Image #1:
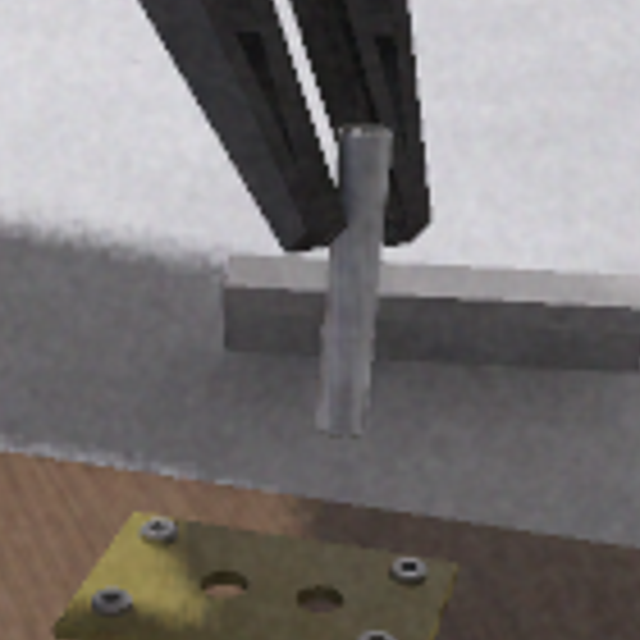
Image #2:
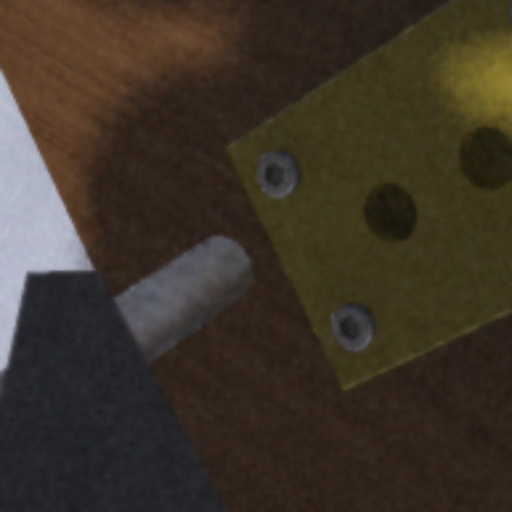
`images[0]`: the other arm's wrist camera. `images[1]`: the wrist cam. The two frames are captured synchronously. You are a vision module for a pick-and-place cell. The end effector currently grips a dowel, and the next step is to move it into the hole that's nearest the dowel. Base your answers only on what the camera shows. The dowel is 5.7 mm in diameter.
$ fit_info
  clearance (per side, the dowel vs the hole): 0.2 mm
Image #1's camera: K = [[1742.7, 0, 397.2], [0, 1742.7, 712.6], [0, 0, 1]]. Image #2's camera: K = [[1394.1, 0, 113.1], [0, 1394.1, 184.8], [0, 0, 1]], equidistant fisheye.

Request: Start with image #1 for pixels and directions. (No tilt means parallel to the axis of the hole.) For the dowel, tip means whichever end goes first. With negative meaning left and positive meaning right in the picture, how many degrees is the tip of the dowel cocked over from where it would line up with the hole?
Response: -3°
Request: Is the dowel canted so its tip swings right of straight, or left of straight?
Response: Left
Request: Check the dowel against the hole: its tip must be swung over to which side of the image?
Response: Right
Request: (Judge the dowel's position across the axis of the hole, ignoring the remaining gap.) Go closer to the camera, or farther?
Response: Farther.
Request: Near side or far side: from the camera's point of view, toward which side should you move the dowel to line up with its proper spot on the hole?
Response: Far side
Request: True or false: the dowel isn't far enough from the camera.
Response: True
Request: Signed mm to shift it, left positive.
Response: 1.9 mm
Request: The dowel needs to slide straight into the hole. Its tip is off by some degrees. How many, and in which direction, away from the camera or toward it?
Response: 9 degrees, toward the camera.
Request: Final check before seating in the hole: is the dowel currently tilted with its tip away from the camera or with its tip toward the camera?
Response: It is tilted with its tip 9° toward the camera.
